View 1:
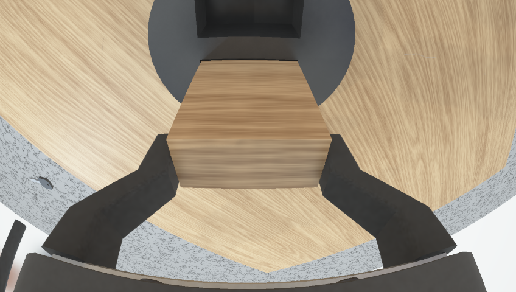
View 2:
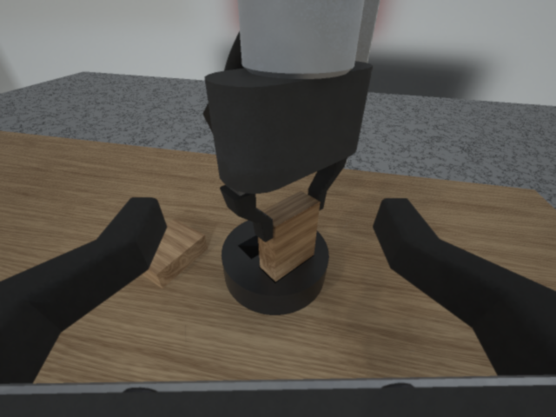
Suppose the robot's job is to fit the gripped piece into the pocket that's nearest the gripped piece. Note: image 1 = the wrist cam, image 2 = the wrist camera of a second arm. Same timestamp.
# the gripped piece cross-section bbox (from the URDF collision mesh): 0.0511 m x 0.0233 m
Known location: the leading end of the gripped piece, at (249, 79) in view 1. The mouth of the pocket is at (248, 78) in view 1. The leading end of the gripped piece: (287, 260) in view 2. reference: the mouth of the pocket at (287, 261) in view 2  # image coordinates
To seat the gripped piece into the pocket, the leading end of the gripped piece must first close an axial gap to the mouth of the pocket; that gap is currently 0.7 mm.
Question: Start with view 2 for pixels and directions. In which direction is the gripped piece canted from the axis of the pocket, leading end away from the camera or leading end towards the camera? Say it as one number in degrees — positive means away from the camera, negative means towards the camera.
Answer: -2
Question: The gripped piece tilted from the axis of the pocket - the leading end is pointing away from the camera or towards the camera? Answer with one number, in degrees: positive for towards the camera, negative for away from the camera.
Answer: 2
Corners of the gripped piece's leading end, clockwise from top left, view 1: (201, 60), (297, 61), (293, 98), (205, 98)
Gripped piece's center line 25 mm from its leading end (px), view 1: (249, 102)
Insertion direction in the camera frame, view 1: [-0.02, -0.68, 0.73]
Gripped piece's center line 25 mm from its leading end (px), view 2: (288, 242)
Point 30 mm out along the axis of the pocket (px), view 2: (288, 239)
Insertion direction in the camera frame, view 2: [-0.03, 0.78, 0.62]
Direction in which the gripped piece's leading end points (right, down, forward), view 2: [0.00, 0.80, 0.59]
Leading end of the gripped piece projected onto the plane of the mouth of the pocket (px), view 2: (287, 261)
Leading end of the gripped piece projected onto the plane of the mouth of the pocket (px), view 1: (249, 79)
